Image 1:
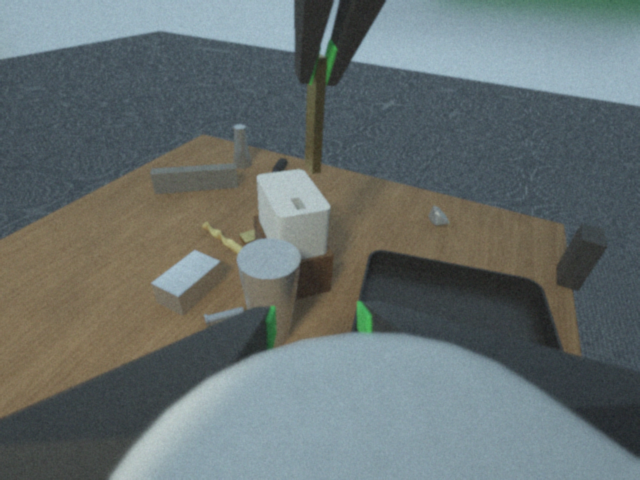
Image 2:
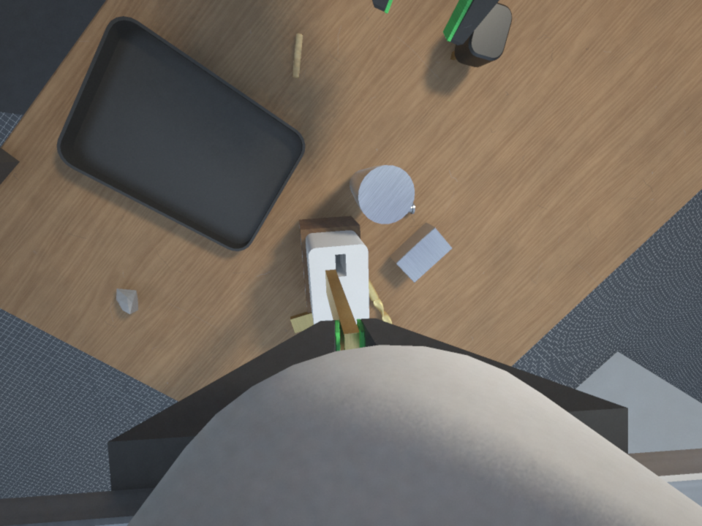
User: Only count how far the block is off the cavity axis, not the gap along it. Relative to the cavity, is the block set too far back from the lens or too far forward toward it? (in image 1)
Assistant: Too far back from the lens, 4.1 mm.
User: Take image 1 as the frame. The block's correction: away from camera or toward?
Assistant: Toward the camera.
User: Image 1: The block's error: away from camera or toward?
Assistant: Away from the camera.
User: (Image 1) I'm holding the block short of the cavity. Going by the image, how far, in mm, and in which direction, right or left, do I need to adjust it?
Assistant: 11.1 mm, left
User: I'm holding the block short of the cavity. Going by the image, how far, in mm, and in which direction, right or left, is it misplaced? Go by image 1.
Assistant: 11.1 mm, right
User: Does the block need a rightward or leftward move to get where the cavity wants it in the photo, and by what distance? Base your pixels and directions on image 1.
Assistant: Leftward, 11.1 mm
